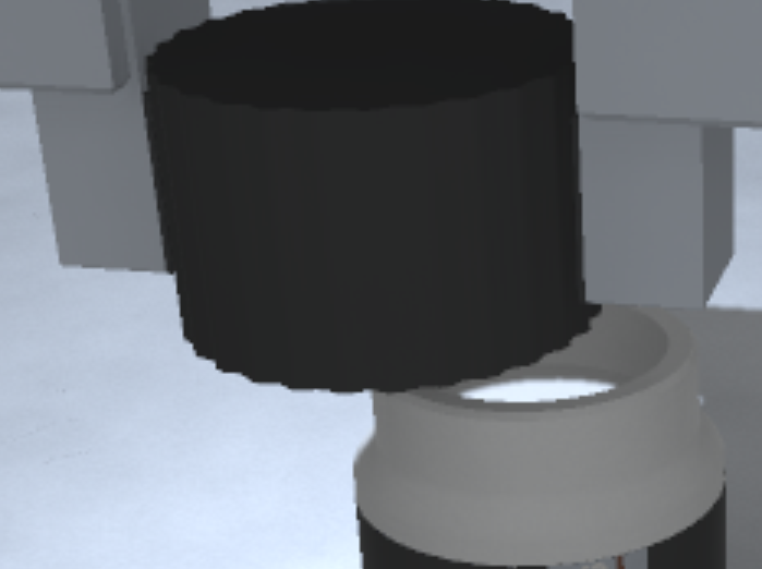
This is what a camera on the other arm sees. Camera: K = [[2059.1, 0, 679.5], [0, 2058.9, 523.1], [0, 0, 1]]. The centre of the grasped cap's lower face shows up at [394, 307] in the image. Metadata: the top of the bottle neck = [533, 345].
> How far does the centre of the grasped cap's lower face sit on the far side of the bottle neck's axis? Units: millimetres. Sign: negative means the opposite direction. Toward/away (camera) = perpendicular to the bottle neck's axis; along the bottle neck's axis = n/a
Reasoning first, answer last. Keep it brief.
Leading end at [394, 307], bottle neck at [533, 345]
Gap along the axis ≈ 9.9 mm
Pushed straight on, it lands at [401, 386]
Its miss has a component of 32.5 px closer to the camera
Scale that way ≈ 3.32 px/mm
Offset = 32.5 / 3.32 = 9.8 mm
Answer: -9.8
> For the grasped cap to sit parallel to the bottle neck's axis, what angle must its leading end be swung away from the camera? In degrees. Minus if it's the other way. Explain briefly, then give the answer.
If it were straight, the grasped cap would be seen about 68° from end-on
It's seen about 68° from end-on
Its top leans 68 - 68 = 0°
Answer: 0
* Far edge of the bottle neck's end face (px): [525, 287]
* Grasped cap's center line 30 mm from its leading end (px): [371, 50]
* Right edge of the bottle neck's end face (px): [690, 335]
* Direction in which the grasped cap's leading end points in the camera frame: [0.02, 0.88, 0.47]
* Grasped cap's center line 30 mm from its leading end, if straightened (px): [372, 49]
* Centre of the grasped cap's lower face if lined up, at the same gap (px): [529, 269]
